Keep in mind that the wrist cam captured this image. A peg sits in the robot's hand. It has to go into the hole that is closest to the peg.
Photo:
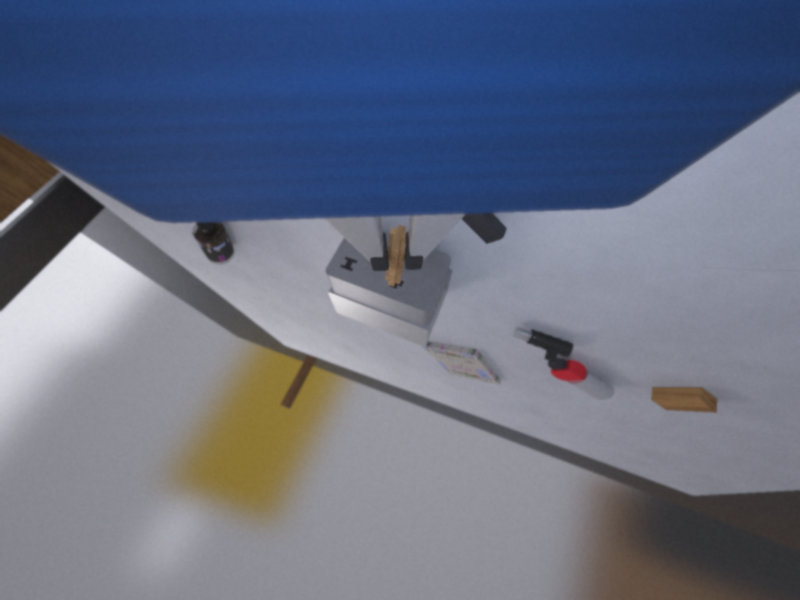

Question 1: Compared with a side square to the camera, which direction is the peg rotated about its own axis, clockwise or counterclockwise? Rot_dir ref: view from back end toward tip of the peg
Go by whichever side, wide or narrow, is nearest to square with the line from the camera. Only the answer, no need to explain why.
Clockwise
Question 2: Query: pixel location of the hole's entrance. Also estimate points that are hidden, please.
x=395, y=281
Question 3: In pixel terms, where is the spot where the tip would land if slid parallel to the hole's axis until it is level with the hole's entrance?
x=393, y=292
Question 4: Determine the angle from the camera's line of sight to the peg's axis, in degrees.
29 deg
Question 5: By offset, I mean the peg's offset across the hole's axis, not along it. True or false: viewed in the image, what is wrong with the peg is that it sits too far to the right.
False
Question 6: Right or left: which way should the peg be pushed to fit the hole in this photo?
It should be pushed to the right.
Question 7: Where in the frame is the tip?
x=393, y=279
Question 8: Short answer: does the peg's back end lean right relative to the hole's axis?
Yes
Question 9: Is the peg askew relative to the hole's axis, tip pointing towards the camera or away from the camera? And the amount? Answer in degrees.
0 deg
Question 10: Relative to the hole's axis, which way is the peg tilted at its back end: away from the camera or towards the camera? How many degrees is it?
0 deg
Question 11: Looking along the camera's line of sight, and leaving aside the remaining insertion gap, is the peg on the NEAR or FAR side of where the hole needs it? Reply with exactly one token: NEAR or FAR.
NEAR
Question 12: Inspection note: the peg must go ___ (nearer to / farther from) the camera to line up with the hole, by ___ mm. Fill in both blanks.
Farther from, 8 mm
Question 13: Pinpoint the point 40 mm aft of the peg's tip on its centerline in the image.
x=398, y=237
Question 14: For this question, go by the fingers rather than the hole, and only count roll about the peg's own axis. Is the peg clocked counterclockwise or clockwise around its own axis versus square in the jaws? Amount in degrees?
Clockwise, 20 deg
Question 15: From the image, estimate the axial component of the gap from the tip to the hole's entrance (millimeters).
17 mm
